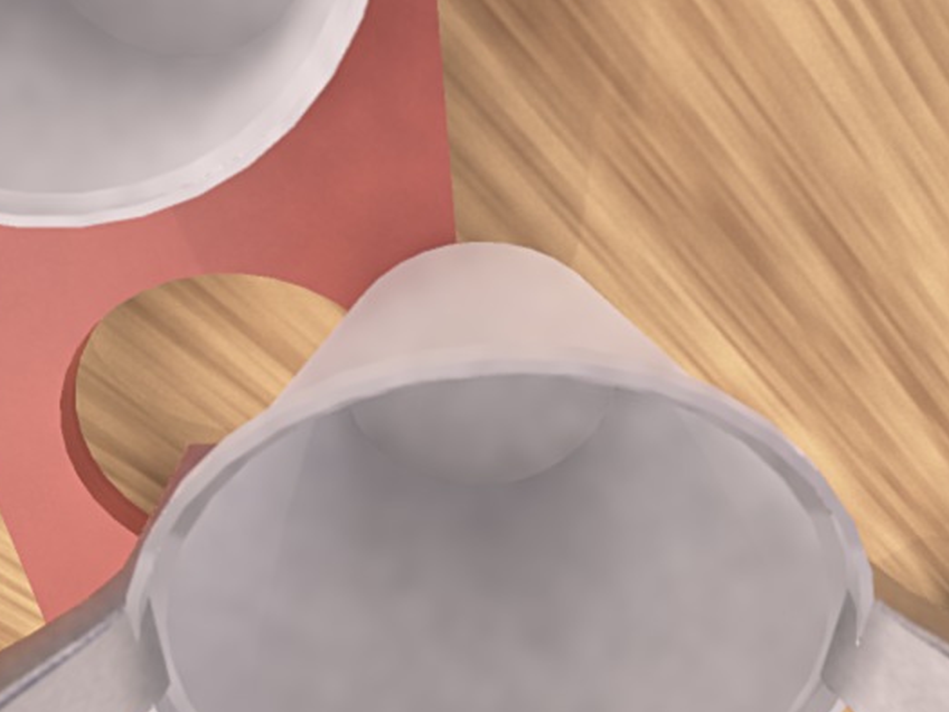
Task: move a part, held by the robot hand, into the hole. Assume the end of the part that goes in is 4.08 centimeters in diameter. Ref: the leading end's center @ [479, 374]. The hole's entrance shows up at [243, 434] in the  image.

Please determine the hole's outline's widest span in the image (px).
357
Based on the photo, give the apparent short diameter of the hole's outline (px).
290
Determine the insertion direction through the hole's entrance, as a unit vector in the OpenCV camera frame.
[-0.07, -0.37, 0.93]
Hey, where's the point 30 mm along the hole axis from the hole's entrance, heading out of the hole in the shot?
[180, 598]
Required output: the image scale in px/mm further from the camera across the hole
5.7
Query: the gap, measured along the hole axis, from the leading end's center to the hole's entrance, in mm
2
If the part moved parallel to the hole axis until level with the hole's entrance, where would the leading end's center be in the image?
[478, 369]
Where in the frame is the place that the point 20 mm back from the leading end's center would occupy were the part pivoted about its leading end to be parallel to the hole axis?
[495, 461]
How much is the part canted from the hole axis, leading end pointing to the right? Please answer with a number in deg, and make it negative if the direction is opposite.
3
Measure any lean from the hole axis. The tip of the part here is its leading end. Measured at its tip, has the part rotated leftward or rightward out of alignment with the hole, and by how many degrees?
Rightward, 3°
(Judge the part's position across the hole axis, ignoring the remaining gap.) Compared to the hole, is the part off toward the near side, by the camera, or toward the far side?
Toward the near side, 15 mm.
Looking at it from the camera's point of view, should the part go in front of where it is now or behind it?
behind
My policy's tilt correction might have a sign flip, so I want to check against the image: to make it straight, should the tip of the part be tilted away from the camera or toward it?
The tip should be tilted away from the camera.
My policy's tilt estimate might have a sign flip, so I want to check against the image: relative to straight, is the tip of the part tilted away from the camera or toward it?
The tip is tilted toward the camera.
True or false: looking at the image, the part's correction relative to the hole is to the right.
False
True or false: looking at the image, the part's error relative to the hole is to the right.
True
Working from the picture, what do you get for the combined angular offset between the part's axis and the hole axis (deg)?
4
